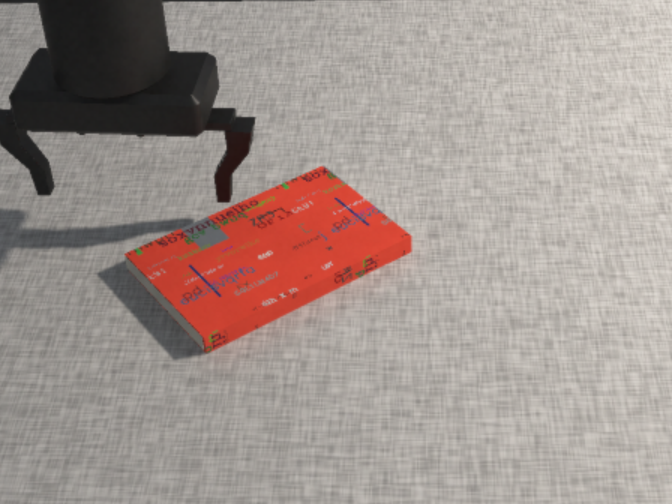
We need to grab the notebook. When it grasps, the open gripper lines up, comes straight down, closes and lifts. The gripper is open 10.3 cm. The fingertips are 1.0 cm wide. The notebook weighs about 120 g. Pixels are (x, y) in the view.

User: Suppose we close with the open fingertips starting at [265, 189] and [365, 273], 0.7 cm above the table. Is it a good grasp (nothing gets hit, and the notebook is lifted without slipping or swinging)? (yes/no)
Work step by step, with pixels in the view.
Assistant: Way in: clear.
The fingers overlap it by 0.5 cm from their tips.
Width at the pads: 8.9 cm
Once gripped, the pads press on it head-on.
Weight: about 120 g
Center of mass: [269, 252], 3.2 cm horizontally from the middle of where it's gripped
The pads can hold that.
Answer: yes
